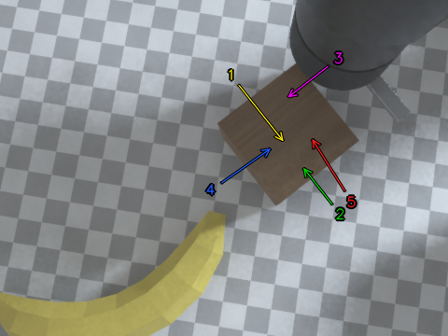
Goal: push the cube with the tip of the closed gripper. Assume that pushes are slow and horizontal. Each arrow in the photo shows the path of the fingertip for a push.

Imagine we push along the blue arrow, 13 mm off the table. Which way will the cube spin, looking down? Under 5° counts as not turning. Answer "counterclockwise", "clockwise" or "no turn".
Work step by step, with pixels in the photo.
The push goes from (221, 182) to (269, 149).
In the photo, it goes mostly right.
The center of mass is at (285, 138).
The push's line passes through the center of mass.
Pushing right, through the center of mass, slides it with almost no turn.
Answer: no turn
